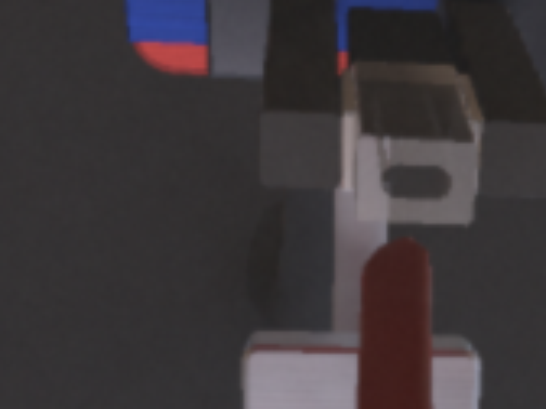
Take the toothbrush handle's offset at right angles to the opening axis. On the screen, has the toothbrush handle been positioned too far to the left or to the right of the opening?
It has been positioned too far to the left.
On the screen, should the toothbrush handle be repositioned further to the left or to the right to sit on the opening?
It should be repositioned further to the right.
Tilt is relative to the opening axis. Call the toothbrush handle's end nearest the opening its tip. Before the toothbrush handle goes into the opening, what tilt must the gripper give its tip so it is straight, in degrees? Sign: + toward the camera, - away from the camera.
-6°
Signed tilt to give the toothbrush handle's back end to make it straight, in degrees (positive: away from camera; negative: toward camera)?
-6°
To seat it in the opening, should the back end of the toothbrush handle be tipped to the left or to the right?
right
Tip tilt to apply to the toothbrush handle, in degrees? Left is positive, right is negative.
+4°
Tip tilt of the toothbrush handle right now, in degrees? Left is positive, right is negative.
-4°
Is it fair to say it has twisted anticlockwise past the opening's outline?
Yes
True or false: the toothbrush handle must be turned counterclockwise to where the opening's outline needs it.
False
